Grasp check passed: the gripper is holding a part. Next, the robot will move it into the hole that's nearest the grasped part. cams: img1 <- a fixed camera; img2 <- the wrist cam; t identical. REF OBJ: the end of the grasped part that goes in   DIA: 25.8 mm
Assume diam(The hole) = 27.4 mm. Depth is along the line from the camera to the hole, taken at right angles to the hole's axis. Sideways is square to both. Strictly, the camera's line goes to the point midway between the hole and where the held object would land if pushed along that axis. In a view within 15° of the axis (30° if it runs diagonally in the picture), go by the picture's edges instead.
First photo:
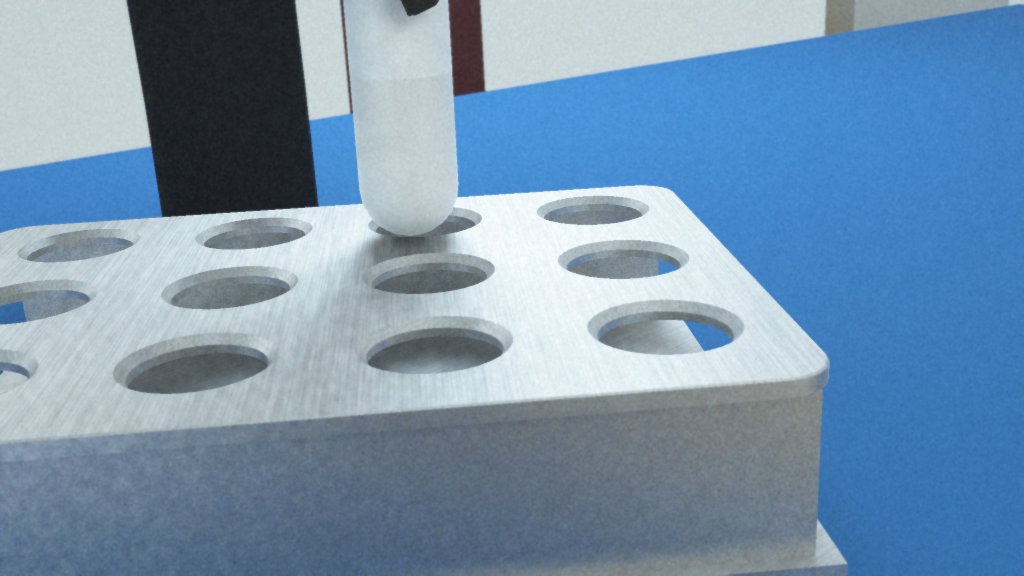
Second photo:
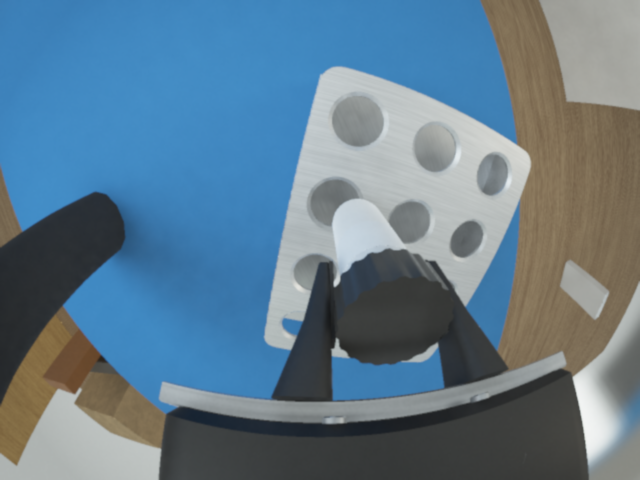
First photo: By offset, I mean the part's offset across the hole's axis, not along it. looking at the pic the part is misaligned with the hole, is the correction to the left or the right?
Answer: to the right
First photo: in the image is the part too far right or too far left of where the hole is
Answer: too far left
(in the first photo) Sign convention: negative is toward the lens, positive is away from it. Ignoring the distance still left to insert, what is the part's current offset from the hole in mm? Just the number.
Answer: -11.9
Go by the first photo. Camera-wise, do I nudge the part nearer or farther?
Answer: farther
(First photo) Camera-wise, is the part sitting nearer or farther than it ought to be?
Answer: nearer
